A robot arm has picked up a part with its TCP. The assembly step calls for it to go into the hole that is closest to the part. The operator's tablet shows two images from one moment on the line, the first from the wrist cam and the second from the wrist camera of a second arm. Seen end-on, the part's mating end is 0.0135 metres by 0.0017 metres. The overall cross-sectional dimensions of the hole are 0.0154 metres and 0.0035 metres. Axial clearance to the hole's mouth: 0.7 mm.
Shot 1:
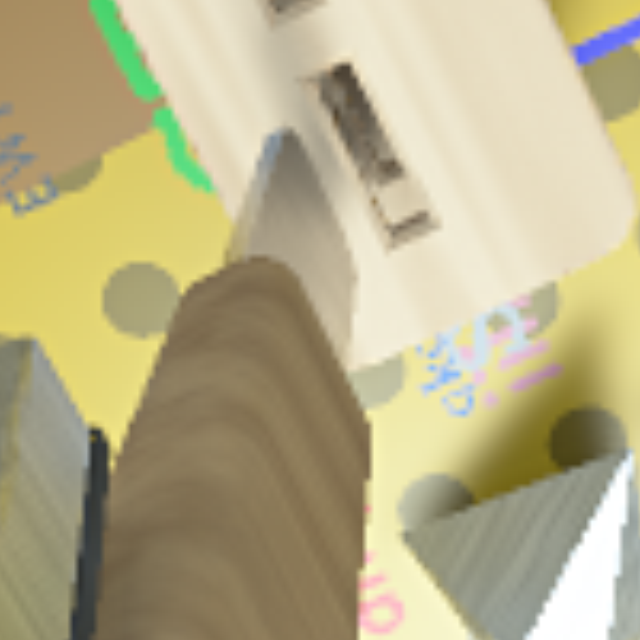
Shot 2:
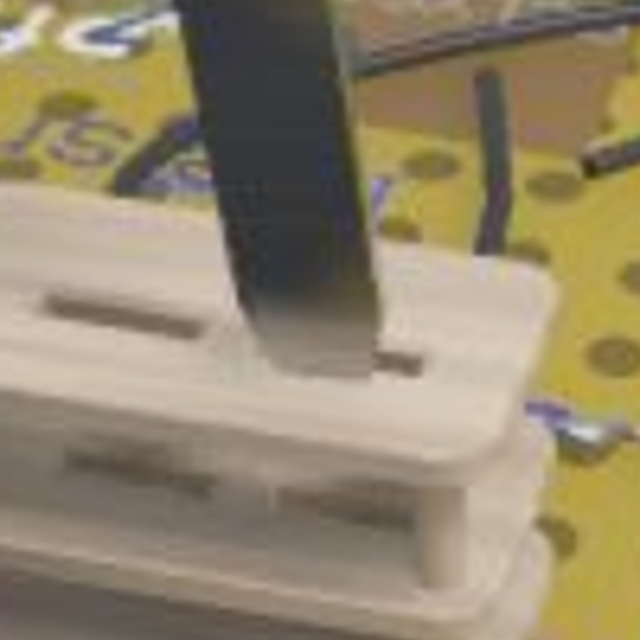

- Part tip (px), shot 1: [317, 186]
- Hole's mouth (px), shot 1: [370, 152]
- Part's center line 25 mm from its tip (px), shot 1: [302, 251]
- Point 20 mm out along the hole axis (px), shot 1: [379, 223]
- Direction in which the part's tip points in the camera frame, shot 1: [0.09, -0.27, 0.96]
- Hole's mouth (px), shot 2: [339, 347]
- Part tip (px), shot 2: [325, 375]
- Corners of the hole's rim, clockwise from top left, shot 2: [266, 323], [425, 349], [414, 371], [253, 345]
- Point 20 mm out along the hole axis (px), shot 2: [331, 165]
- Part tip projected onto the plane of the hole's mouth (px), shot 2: [325, 381]
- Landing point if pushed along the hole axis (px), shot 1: [316, 183]
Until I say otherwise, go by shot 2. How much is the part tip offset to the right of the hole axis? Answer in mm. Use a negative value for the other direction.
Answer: -1
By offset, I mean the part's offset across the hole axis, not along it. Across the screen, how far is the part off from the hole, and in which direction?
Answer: 1 mm to the left
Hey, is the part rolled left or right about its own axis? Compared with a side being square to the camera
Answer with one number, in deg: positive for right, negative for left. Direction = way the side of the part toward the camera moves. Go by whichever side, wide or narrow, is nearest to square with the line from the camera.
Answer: -26
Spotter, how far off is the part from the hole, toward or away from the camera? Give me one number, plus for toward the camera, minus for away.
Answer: +5 mm
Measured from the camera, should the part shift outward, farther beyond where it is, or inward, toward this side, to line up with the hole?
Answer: Outward
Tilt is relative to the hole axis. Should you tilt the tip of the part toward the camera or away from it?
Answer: away
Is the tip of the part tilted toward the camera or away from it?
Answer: toward
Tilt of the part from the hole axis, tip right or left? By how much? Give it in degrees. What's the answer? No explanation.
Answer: Right, 6°
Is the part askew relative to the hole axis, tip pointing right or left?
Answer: Right
